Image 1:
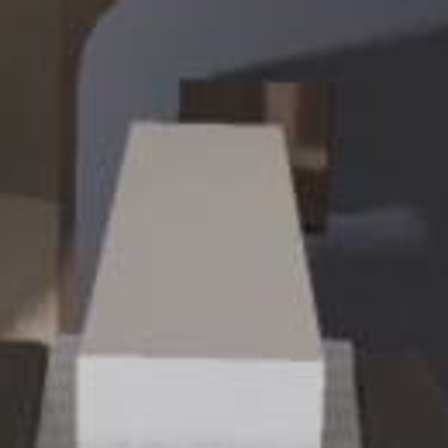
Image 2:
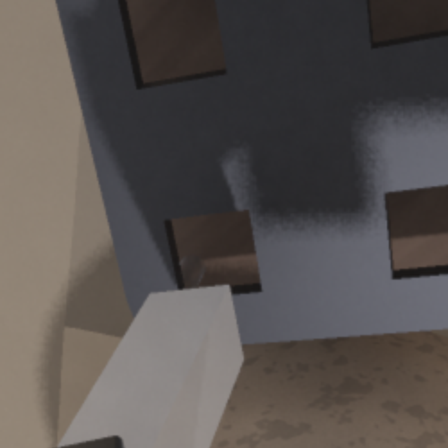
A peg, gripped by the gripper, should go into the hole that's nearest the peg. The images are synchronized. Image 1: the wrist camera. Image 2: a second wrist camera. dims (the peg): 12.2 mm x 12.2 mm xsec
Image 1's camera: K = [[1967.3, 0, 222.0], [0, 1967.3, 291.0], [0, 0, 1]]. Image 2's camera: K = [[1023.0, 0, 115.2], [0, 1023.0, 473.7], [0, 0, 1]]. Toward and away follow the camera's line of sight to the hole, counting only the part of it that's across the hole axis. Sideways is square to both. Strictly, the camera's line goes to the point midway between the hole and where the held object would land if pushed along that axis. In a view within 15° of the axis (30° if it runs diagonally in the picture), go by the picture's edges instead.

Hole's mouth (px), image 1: (253, 157)
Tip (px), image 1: (205, 197)
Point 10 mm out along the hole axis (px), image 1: (255, 180)
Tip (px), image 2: (197, 326)
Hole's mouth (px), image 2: (213, 256)
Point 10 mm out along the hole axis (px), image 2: (199, 282)
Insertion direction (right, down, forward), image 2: [0.28, -0.56, 0.78]
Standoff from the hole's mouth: 16.6 mm
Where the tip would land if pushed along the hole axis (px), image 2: (219, 281)
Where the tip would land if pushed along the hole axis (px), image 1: (206, 158)
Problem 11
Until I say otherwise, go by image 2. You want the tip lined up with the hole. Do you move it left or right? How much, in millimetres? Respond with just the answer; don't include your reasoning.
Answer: 2.7 mm left
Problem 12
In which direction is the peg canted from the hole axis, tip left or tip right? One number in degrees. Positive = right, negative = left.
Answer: 0
